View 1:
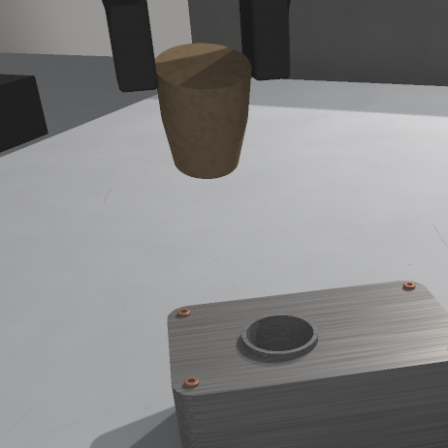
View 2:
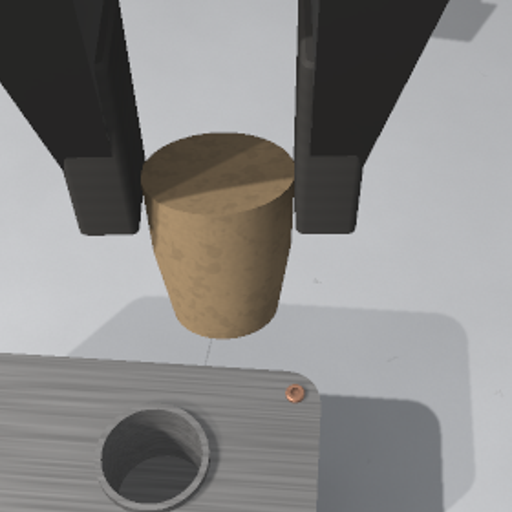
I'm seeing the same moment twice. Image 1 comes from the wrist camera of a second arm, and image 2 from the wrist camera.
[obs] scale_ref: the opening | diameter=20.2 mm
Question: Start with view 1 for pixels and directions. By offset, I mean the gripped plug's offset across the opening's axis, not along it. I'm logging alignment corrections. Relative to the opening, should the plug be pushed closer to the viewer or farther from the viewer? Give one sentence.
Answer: It should be pushed farther from the viewer.
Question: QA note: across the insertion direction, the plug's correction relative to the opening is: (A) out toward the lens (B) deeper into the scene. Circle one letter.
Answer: B
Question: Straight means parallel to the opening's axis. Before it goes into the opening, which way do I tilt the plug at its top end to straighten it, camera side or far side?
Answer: Far side
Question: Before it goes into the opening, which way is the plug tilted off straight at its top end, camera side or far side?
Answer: Camera side
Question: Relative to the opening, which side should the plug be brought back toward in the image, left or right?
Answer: Right
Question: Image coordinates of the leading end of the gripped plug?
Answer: (206, 160)
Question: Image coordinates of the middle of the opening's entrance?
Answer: (279, 332)
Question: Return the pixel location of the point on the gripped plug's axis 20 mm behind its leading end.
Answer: (203, 81)
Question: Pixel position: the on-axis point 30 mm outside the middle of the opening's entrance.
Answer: (276, 239)
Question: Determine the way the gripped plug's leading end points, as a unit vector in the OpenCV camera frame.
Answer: [-0.06, 0.64, 0.76]
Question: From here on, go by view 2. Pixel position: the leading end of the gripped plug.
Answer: (226, 304)
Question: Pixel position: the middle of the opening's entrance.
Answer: (151, 455)
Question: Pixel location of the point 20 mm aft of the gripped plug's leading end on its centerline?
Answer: (219, 192)
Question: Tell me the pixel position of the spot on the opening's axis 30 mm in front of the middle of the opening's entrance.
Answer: (133, 384)
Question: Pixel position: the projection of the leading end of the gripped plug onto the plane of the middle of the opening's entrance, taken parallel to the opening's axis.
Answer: (236, 450)
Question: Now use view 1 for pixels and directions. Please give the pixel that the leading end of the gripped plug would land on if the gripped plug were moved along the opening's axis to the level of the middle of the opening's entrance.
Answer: (224, 343)
